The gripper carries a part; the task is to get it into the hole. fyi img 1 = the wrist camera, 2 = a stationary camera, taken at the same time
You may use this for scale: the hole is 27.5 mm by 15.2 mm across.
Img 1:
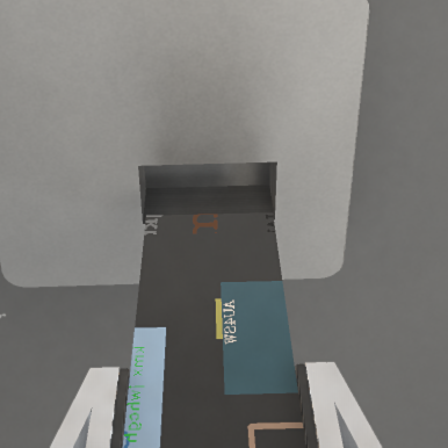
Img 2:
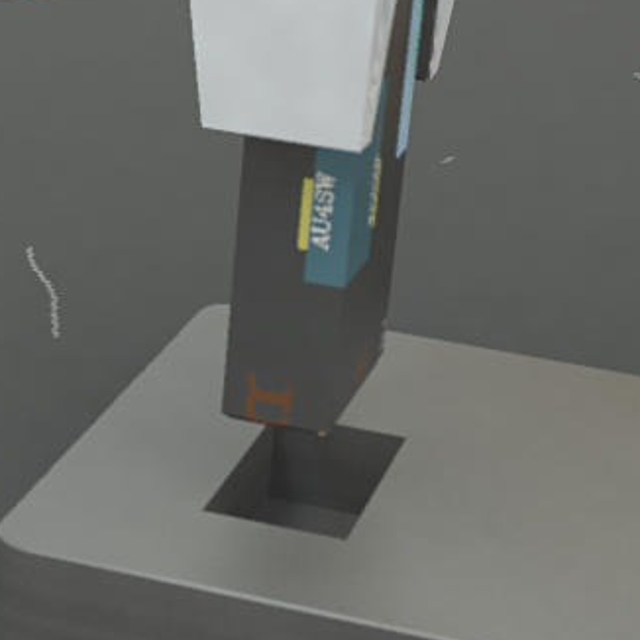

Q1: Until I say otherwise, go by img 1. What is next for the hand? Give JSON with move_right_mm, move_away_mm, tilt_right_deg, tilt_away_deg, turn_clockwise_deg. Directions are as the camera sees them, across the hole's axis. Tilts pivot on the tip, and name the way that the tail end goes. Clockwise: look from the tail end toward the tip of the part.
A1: {"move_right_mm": -0.1, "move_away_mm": -1.3, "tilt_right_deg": 1, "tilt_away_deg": 0, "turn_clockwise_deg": 0}
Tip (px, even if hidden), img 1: [209, 233]
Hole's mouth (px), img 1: [208, 193]
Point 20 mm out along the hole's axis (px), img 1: [210, 273]
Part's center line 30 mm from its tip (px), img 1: [212, 385]
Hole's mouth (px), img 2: [308, 472]
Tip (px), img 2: [304, 389]
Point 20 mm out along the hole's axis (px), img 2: [326, 297]
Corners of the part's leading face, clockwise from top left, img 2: [288, 346], [373, 362], [322, 436], [230, 418]
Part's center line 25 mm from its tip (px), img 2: [327, 161]
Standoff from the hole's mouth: 9.5 mm
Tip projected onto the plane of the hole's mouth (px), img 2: [296, 470]
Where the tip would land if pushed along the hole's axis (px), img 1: [208, 198]
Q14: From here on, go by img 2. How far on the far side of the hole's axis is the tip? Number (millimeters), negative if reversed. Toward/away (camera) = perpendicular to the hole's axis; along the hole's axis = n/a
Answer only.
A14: 0.2
